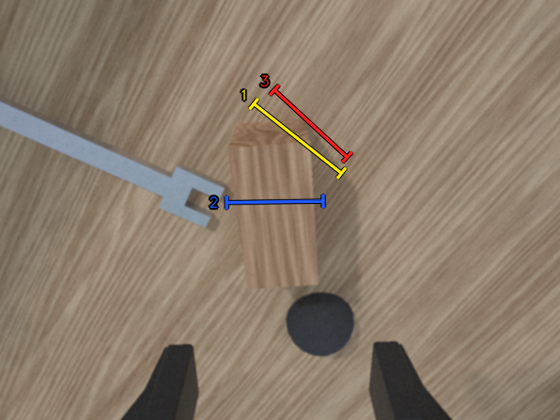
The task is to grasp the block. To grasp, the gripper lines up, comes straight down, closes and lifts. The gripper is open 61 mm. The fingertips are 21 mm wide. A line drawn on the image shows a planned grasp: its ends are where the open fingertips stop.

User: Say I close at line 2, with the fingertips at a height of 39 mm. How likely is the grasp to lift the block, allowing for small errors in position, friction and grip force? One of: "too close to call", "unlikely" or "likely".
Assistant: likely
